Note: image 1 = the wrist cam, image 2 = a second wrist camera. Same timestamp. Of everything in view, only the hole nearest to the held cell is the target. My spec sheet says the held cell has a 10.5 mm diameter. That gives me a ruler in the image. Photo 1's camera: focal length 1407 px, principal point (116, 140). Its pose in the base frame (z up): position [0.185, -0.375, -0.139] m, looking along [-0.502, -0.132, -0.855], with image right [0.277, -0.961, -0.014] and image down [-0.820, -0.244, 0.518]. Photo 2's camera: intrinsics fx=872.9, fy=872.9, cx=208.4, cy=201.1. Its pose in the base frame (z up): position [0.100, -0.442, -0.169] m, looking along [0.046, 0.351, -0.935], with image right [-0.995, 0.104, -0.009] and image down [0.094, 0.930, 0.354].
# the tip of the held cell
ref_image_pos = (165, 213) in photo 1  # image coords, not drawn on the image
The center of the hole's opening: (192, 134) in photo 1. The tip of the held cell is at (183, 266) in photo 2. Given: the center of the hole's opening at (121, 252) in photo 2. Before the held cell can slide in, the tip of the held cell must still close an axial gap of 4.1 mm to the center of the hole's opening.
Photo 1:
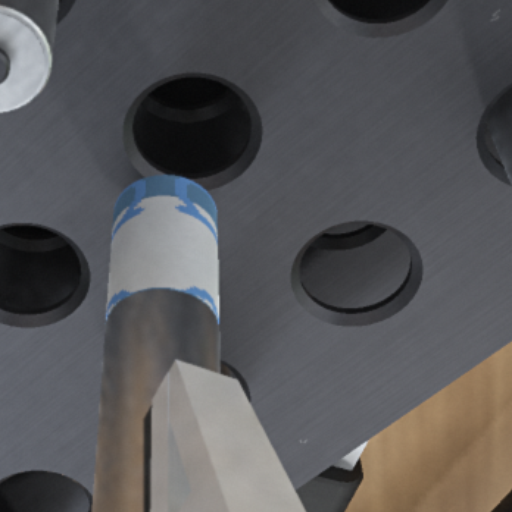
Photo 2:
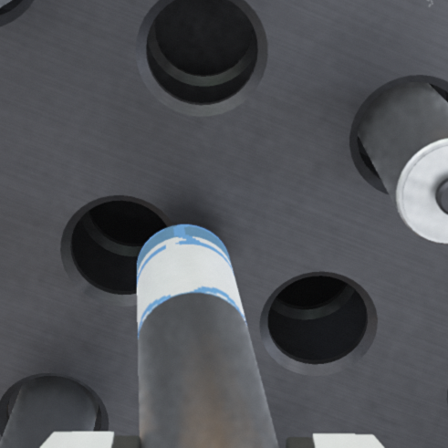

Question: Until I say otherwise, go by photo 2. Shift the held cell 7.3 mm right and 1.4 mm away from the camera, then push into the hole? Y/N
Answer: No. That move goes the wrong way. Swing the held cell's back end 5° left, pivoting on its leading end. Move the held cell 7.3 mm left and 1.4 mm away from the camera. Then guide it straight in.
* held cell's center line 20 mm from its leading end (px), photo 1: (161, 353)
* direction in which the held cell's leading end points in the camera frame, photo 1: [0.04, -0.59, 0.80]
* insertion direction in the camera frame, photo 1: [0.01, -0.52, 0.86]
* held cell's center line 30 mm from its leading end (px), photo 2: (204, 422)
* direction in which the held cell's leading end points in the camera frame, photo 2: [-0.08, -0.35, 0.93]
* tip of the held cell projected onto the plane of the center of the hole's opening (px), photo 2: (184, 251)
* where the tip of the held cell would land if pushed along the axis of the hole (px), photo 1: (164, 190)
